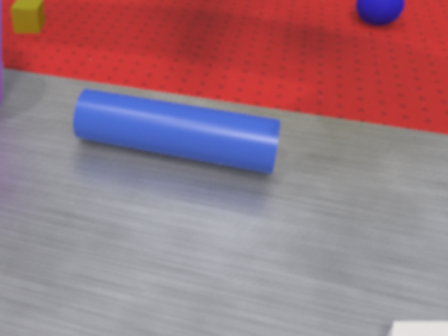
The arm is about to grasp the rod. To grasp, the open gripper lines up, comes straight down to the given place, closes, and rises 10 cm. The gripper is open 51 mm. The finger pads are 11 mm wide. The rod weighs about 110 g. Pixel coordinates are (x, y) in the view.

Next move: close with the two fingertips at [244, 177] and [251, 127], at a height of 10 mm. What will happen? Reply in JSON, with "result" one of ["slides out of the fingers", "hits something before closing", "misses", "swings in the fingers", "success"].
{"result": "success"}
